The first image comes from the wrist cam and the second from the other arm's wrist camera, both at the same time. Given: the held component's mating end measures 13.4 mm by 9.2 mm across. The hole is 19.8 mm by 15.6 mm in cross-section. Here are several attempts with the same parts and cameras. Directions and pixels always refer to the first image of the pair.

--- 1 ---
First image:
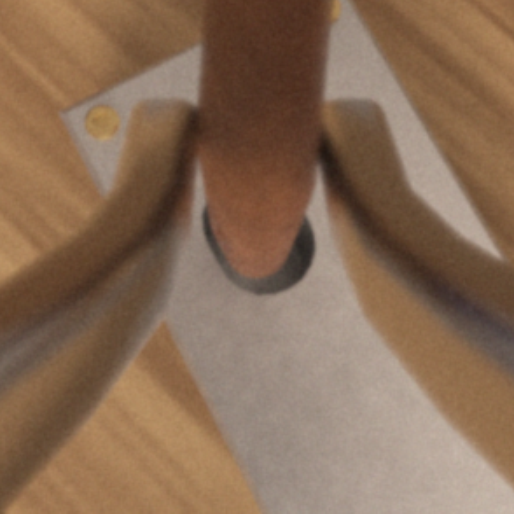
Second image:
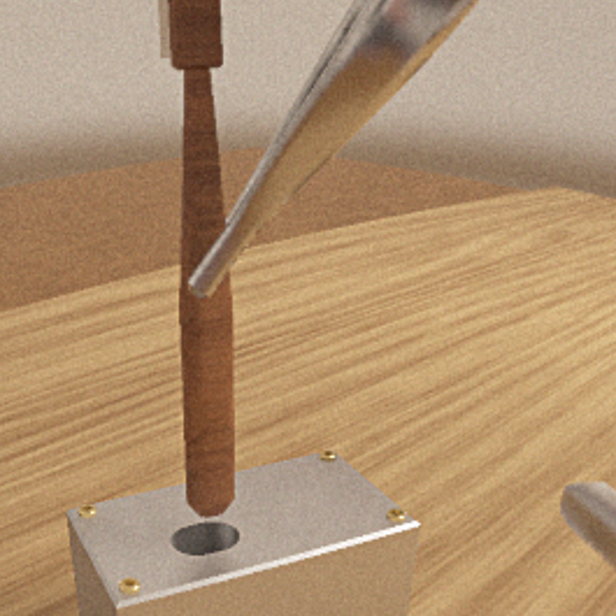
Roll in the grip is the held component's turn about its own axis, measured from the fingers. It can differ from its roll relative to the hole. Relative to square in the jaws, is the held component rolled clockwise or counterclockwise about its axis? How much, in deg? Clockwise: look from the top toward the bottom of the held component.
counterclockwise, 28°

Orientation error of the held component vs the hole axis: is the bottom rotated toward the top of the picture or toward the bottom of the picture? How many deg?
0°

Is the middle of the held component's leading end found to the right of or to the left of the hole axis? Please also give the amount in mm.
left, 1.6 mm

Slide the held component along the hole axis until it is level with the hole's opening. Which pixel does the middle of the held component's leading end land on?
[248, 244]

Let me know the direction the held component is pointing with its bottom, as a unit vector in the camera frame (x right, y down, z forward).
[0.00, 0.26, 0.97]

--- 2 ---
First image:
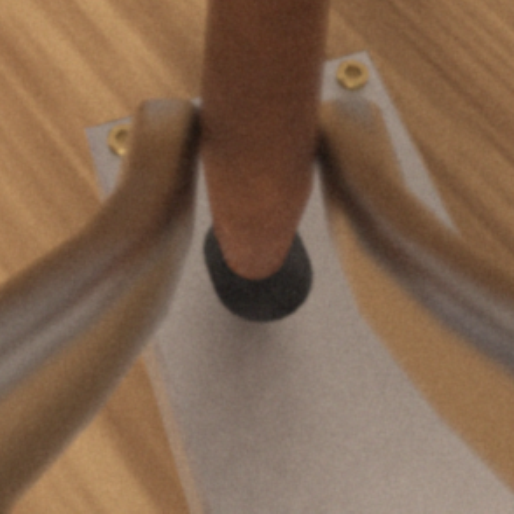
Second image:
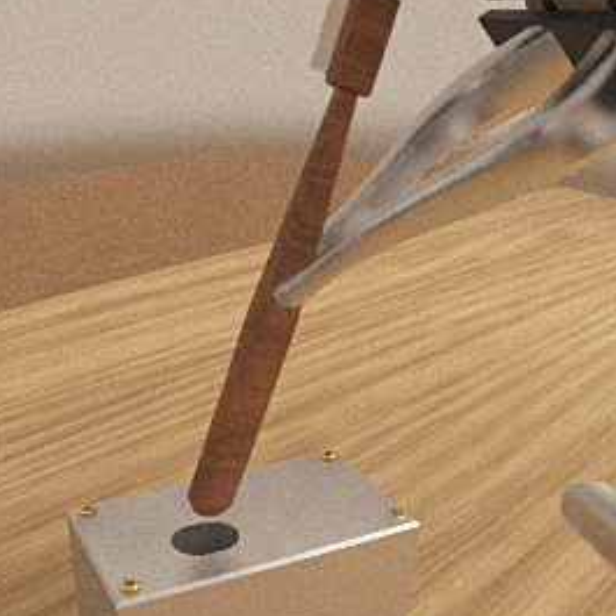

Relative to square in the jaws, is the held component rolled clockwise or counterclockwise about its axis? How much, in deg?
counterclockwise, 22°

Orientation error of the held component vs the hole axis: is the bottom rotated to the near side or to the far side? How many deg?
far side, 18°

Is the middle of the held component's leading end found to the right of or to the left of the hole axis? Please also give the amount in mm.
left, 1.5 mm

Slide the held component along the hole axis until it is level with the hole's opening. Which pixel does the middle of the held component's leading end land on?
[247, 263]

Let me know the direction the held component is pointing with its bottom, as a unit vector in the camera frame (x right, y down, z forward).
[0.00, 0.26, 0.97]
